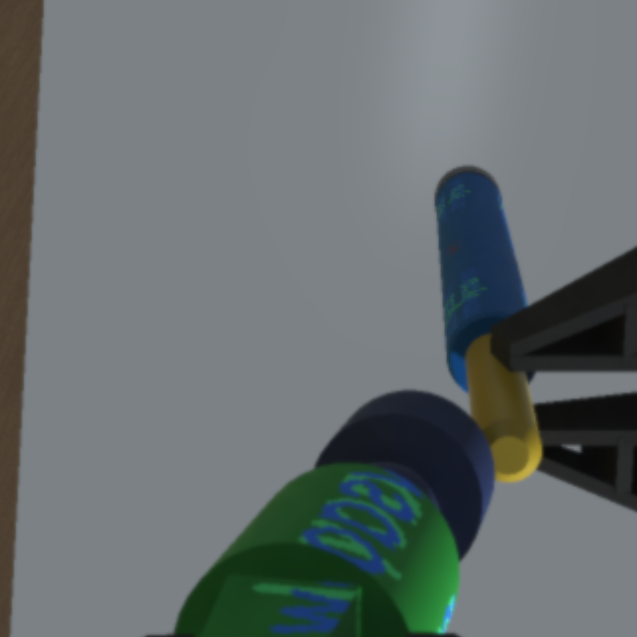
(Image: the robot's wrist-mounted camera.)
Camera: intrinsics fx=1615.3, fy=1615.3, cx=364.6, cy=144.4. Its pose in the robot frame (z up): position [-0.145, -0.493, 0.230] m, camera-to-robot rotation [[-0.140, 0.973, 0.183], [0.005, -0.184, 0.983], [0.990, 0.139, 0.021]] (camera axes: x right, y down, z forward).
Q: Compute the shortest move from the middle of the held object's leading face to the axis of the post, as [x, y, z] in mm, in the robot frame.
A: [-2.8, -0.3, 11.1]
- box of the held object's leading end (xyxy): [333, 389, 494, 551]
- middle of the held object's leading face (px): (413, 470)
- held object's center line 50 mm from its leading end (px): (322, 619)
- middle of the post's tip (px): (509, 455)

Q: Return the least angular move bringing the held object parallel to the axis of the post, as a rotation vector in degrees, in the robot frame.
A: [-10, 0, 5]

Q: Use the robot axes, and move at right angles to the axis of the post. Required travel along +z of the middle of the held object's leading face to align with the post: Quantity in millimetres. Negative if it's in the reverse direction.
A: +11.1

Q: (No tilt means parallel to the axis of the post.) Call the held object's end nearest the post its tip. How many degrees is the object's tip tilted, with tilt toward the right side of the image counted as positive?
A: 9°

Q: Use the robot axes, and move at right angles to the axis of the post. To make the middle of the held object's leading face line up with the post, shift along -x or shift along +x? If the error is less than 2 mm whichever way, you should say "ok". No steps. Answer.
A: -x

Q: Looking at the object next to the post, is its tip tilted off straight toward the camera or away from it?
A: Its tip is tilted off away from the camera.
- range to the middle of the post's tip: 19.6 cm
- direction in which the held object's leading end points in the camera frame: [0.19, -0.06, 0.98]
